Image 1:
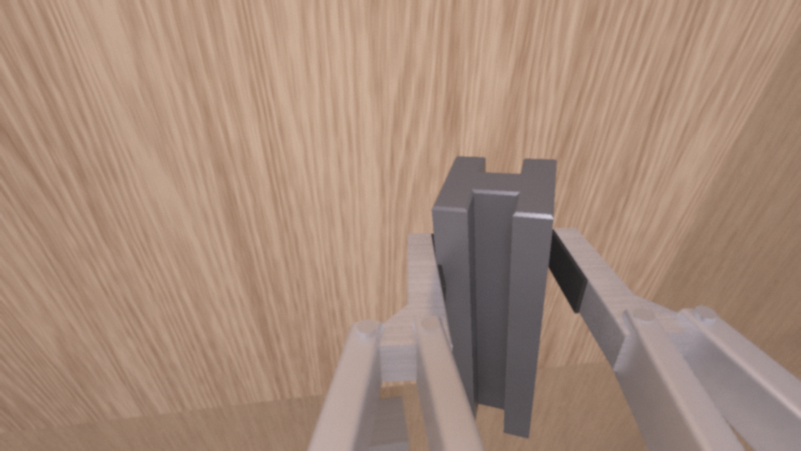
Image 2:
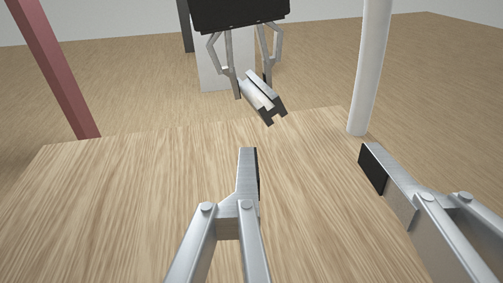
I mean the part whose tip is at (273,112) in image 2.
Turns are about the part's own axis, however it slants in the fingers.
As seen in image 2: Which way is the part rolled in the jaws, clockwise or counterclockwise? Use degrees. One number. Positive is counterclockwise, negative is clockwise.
+21
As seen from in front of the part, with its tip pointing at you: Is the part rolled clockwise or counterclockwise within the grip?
counterclockwise
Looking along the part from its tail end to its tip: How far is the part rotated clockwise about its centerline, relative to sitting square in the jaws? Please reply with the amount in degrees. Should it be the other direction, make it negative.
+21
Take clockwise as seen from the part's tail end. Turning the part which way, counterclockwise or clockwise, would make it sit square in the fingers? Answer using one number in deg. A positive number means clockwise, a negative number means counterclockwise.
-21
